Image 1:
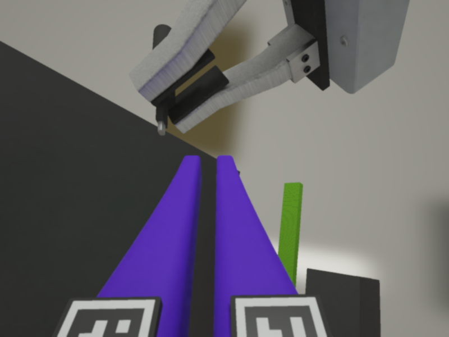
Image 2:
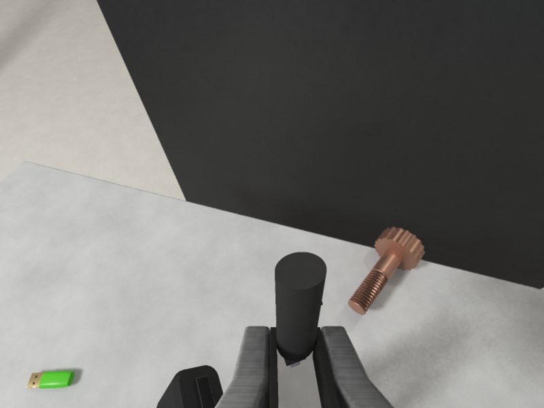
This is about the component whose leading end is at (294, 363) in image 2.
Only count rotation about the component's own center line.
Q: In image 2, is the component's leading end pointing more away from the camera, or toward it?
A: away
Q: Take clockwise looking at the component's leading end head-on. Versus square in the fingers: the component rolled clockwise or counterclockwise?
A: clockwise
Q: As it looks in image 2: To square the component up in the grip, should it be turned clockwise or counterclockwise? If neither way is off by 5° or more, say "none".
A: clockwise
